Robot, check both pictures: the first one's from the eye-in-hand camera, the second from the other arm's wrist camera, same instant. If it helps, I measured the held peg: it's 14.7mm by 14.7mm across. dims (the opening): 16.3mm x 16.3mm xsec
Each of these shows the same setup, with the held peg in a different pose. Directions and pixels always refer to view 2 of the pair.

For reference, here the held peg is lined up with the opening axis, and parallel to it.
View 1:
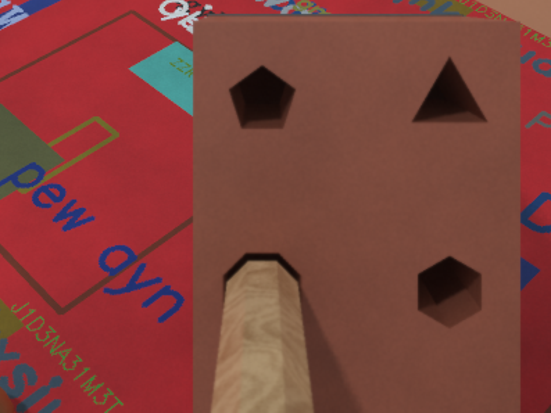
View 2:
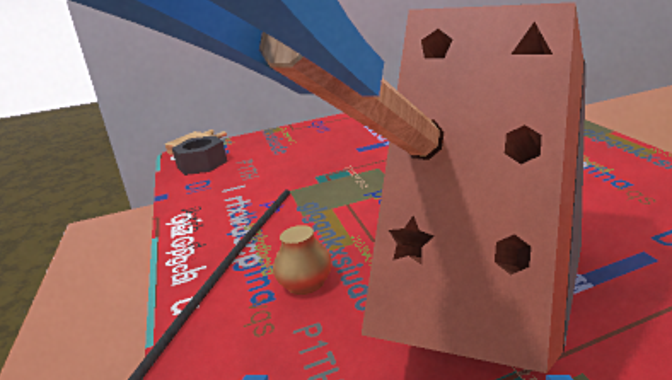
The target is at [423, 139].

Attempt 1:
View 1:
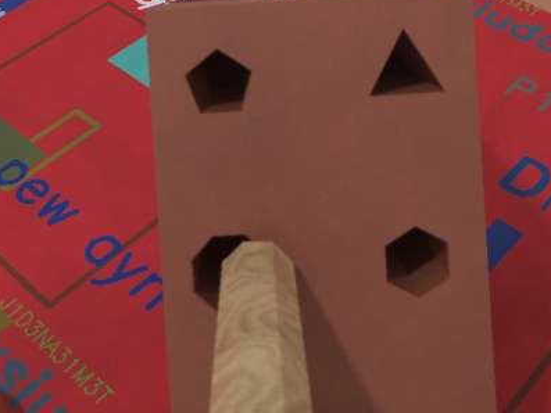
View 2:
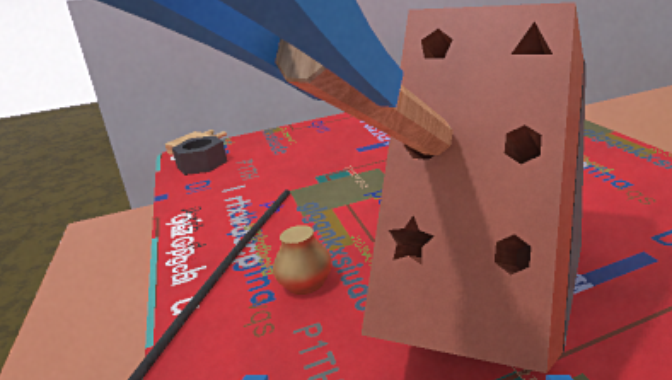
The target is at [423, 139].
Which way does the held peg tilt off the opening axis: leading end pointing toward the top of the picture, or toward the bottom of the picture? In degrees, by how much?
3 deg up
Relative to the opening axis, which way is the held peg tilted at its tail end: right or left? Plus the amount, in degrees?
0 deg
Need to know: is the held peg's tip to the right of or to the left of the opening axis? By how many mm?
6 mm right

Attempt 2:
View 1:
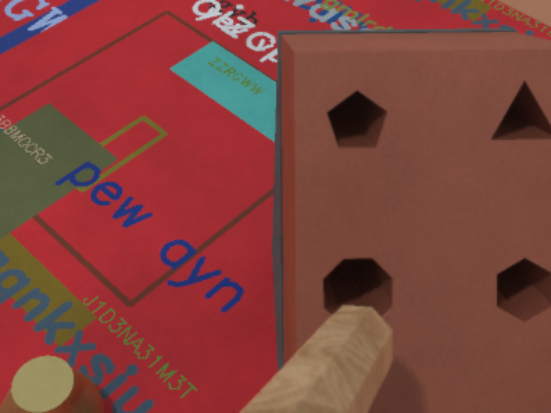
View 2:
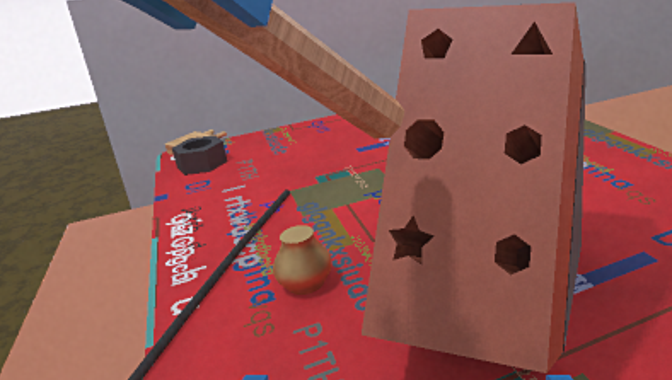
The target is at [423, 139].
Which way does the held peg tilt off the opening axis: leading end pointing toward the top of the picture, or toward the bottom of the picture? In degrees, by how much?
12 deg down
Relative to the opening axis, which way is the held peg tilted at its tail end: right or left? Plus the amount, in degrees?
14 deg left
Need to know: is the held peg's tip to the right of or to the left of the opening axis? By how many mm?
4 mm left

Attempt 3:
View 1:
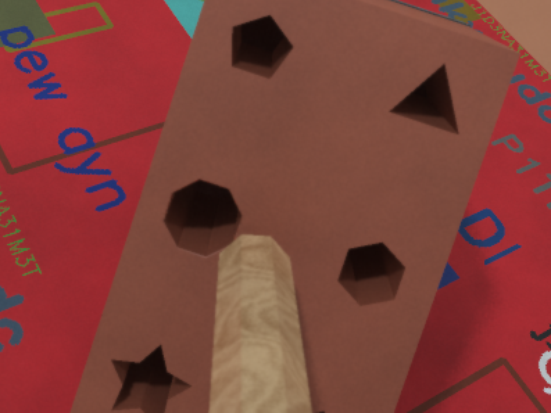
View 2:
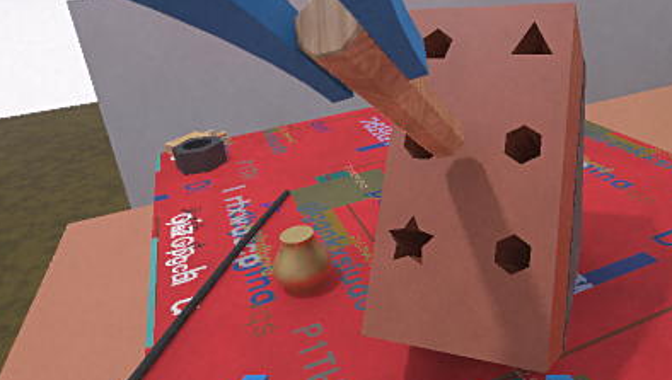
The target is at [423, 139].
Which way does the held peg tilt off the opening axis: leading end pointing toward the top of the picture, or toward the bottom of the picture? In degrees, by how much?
0 deg
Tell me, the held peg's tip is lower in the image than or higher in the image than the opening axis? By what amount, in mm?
4 mm lower
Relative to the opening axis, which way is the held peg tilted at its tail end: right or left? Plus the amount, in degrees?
3 deg right
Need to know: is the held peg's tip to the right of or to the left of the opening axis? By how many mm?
13 mm right

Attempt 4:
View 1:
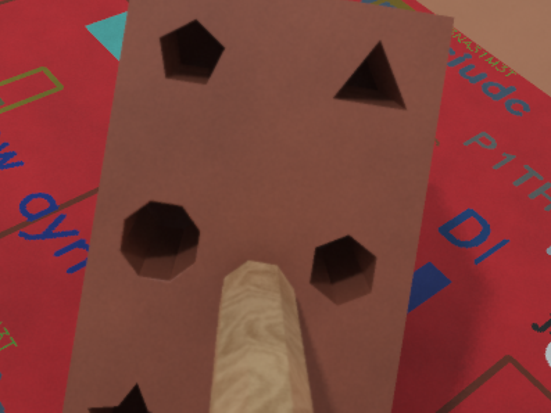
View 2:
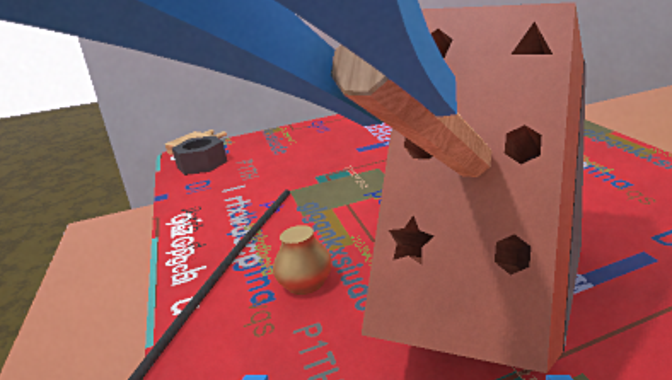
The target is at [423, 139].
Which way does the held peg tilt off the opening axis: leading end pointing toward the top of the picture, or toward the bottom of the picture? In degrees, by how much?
0 deg
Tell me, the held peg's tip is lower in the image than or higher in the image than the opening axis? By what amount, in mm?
10 mm lower
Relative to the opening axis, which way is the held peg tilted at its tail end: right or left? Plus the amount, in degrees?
0 deg
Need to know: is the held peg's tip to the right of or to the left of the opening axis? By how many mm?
21 mm right

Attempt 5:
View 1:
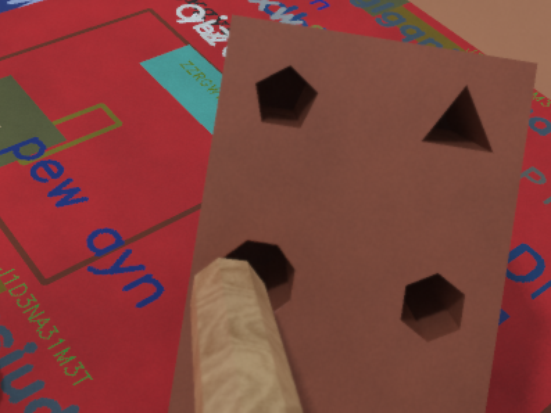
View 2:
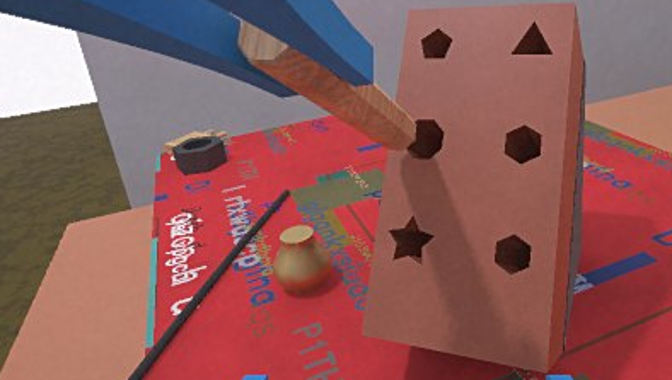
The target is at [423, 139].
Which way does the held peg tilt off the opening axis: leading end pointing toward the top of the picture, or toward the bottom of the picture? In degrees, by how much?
2 deg up
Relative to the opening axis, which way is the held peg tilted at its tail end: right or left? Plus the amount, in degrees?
5 deg right
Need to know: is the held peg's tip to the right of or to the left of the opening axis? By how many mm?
6 mm left
